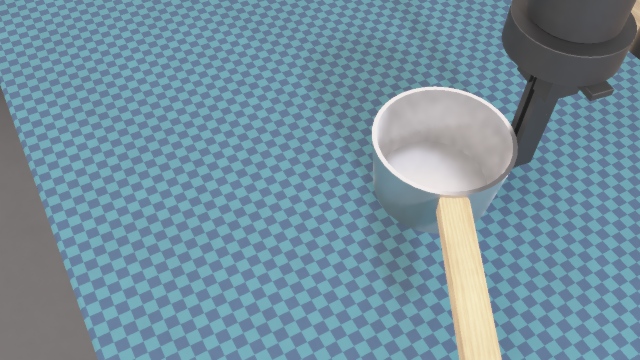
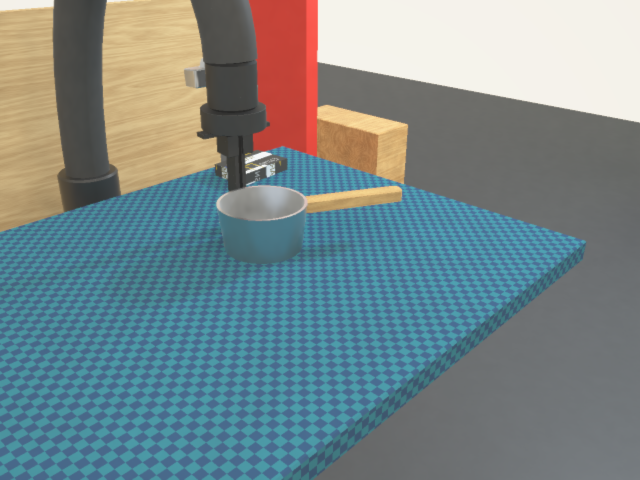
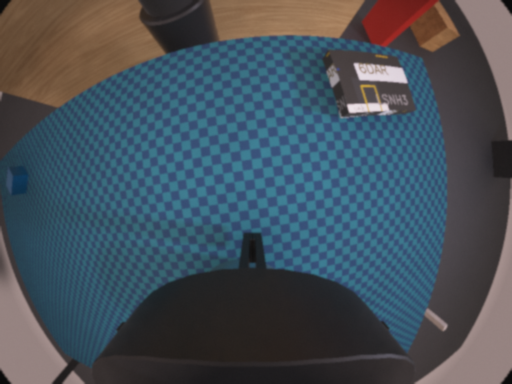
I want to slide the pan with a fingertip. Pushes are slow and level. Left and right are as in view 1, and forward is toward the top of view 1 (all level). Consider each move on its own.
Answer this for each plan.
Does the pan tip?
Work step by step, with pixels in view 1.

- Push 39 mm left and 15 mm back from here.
Center of mass: [438, 176]
Path: [514, 159] to [470, 172]
The push is 14 mm up, and the edge of the base is 44 mm past the center of mass.
Tipping takes table friction over about 3.1, and most tables have less.
Answer: No.

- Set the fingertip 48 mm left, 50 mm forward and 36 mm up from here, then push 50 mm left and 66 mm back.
Center of mass: [438, 176]
Path: [458, 85] to [406, 143]
The push is 50 mm up, and the edge of the base is 39 mm past the center of mass.
Tipping takes table friction over about 0.8, and most tables have less.
Answer: No.

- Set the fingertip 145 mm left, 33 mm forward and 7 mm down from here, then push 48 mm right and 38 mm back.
Center of mass: [438, 176]
Path: [341, 133] to [398, 168]
The push is 6 mm up, and the edge of the base is 42 mm past the center of mass.
Tipping takes table friction over about 7.0, and most tables have less.
Answer: No.

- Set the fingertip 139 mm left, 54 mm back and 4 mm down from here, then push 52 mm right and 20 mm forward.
Center of mass: [438, 176]
Path: [351, 212] to [414, 193]
The push is 10 mm up, and the edge of the base is 50 mm past the center of mass.
Tipping takes table friction over about 5.0, and most tables have less.
Answer: No.

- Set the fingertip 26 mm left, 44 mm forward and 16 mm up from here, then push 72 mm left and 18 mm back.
Center of mass: [438, 176]
Path: [480, 108] to [399, 122]
The push is 30 mm up, and the edge of the base is 40 mm past the center of mass.
Tipping takes table friction over about 1.3, and most tables have less.
Answer: No.

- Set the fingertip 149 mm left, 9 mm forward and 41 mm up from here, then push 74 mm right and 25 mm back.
Center of mass: [438, 176]
Path: [340, 114] to [436, 139]
The push is 55 mm up, and the edge of the base is 43 mm past the center of mass.
Tipping takes table friction over about 0.8, and most tables have less.
Answer: No.

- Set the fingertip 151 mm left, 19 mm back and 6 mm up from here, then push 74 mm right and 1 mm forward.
Center of mass: [438, 176]
Path: [335, 170] to [425, 170]
The push is 20 mm up, and the edge of the base is 45 mm past the center of mass.
Tipping takes table friction over about 2.2, and most tables have less.
Answer: No.

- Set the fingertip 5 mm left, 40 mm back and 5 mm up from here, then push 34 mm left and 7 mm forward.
Center of mass: [438, 176]
Path: [519, 193] to [476, 186]
The push is 19 mm up, and the edge of the base is 49 mm past the center of mass.
Tipping takes table friction over about 2.6, and most tables have less.
Answer: No.
